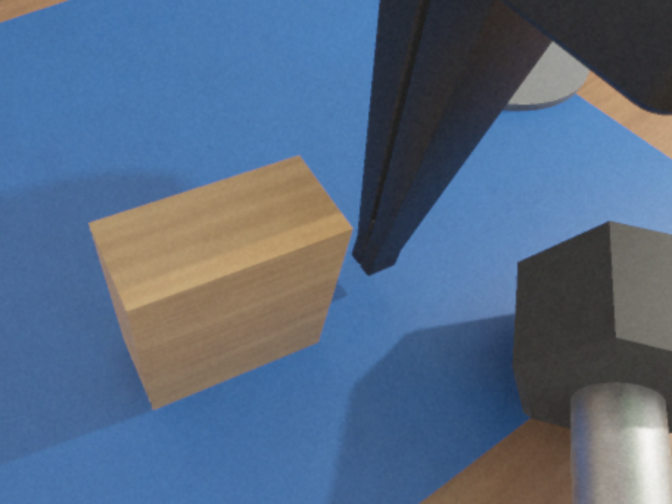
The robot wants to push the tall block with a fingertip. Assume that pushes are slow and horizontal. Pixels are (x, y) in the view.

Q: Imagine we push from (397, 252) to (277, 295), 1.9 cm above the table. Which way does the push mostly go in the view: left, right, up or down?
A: left

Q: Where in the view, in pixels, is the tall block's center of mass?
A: (221, 292)

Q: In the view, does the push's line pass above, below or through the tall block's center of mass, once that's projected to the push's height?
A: Through it

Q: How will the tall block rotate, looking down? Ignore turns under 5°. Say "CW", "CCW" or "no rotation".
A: no rotation
